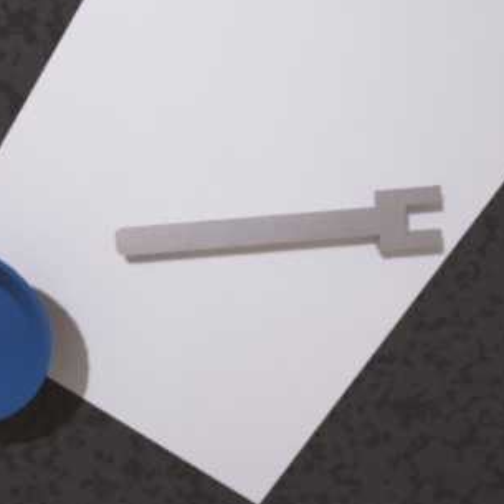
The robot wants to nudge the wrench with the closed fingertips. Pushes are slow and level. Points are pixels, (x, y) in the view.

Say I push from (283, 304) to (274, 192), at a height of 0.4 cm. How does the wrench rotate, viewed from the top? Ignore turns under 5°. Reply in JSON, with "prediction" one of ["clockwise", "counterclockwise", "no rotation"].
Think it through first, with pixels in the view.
In the view, it goes mostly up.
The center of mass is at (292, 227).
The push's line passes left of the center of mass.
Pushing up, left of the center of mass, turns it clockwise.
Answer: {"prediction": "clockwise"}
